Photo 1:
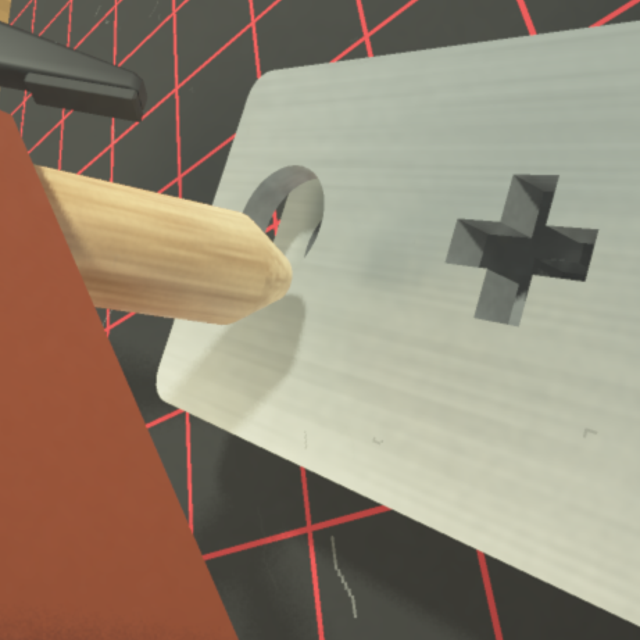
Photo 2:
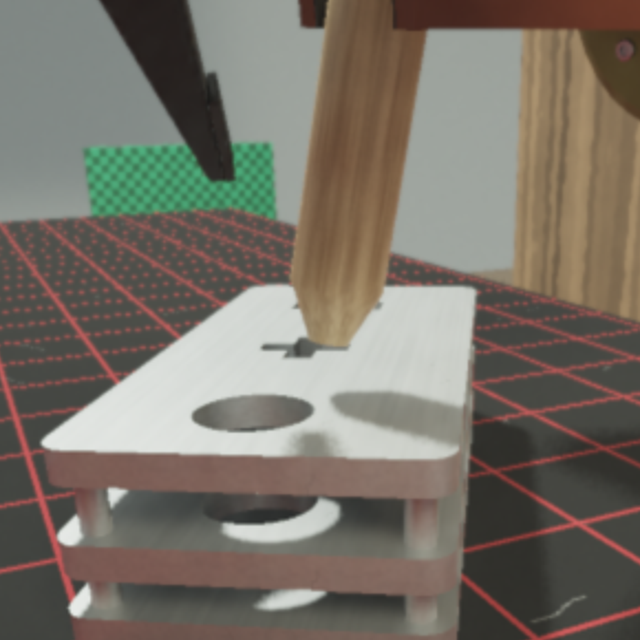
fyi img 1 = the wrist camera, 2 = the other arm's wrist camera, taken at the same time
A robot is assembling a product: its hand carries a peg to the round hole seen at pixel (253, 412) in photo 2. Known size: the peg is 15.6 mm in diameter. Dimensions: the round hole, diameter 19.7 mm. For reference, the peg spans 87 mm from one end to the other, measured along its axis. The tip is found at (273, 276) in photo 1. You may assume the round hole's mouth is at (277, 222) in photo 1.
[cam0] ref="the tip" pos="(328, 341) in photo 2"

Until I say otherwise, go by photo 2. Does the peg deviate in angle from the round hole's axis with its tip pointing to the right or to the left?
left

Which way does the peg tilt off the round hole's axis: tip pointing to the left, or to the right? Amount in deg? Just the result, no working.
11° left

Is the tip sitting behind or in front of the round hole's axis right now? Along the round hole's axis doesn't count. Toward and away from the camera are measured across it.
behind

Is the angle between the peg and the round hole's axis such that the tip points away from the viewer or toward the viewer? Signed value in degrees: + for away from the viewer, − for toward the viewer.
-4

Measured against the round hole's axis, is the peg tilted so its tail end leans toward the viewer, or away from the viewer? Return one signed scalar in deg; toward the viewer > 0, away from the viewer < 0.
-4
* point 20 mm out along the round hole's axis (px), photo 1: (179, 177)
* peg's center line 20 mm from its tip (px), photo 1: (163, 255)
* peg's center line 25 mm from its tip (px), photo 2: (352, 188)
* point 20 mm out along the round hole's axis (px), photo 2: (244, 285)
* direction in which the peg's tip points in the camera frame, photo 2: [-0.17, 0.94, 0.29]
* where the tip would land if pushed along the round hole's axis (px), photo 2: (330, 389)
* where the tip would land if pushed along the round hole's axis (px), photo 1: (316, 294)

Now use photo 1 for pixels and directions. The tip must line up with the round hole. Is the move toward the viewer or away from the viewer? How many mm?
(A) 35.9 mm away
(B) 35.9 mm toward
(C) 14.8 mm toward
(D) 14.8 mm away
D

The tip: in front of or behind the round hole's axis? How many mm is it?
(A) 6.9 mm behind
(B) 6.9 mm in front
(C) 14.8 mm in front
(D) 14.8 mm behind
C
